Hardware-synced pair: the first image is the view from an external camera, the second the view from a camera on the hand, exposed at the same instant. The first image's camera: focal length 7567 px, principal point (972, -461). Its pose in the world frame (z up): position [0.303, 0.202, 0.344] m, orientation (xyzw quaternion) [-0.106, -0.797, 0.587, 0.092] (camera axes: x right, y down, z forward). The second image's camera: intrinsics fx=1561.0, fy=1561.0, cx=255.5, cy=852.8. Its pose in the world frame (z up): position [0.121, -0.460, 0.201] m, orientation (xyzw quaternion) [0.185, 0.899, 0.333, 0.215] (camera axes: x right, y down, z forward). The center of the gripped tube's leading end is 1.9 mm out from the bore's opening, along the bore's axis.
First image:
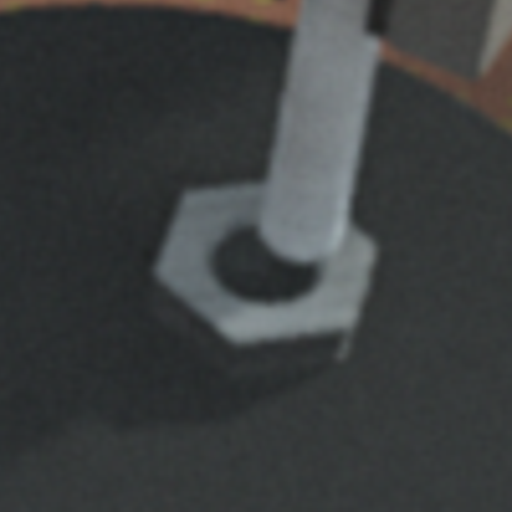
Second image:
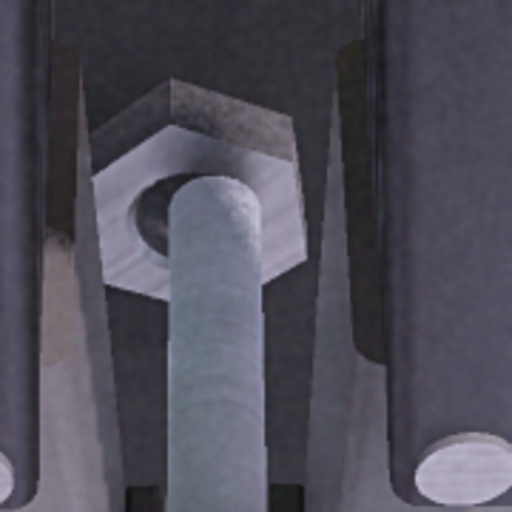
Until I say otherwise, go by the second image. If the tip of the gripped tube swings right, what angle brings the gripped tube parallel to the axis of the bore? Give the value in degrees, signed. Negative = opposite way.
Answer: 0
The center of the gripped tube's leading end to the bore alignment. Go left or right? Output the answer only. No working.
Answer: left
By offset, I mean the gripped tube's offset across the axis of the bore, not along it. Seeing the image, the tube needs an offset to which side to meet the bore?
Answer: The left
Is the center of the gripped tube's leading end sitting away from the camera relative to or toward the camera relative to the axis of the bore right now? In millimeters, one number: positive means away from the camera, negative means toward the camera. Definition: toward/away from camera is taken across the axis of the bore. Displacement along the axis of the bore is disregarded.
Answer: -3
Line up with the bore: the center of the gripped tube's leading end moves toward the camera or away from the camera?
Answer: away
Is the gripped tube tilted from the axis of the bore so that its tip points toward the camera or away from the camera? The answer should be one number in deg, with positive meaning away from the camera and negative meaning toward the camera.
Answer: 0
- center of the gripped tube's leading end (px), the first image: (301, 229)
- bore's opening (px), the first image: (265, 259)
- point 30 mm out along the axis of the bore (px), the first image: (308, 37)
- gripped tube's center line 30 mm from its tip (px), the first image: (343, 6)
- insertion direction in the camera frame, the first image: [-0.19, 0.72, 0.67]
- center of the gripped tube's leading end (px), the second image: (214, 211)
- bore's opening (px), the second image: (193, 225)
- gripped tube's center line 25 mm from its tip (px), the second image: (216, 460)
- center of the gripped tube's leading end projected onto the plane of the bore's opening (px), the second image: (214, 194)
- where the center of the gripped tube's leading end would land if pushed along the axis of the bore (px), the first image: (298, 243)
